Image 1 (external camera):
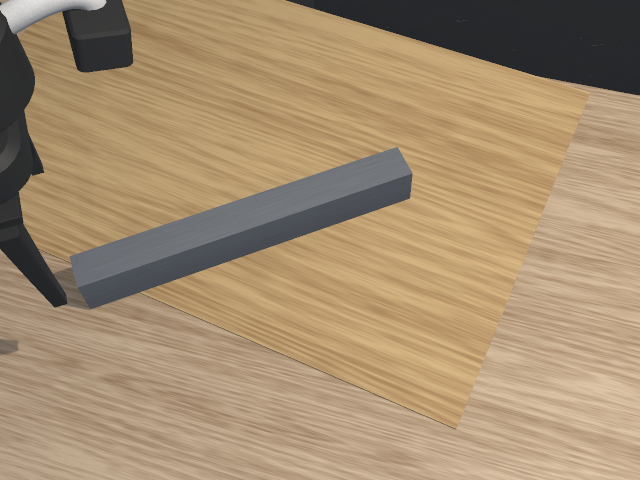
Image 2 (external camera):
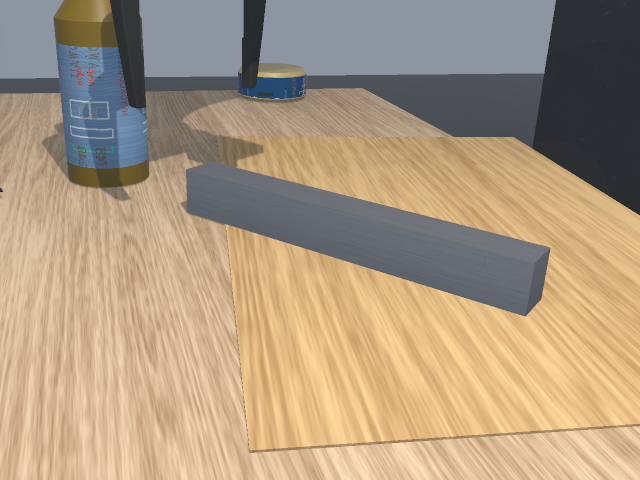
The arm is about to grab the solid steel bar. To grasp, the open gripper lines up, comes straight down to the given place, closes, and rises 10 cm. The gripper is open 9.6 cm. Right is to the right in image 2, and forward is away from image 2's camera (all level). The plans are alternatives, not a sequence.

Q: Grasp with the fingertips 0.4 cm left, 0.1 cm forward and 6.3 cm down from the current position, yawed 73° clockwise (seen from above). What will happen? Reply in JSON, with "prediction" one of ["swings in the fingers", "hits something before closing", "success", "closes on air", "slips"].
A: {"prediction": "hits something before closing"}

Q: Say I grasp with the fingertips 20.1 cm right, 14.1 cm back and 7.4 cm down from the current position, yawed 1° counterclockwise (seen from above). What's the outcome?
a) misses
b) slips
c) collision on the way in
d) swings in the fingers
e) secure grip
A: d

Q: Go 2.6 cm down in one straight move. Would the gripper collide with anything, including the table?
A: No.

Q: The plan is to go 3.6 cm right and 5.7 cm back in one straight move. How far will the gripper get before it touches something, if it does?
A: All the way
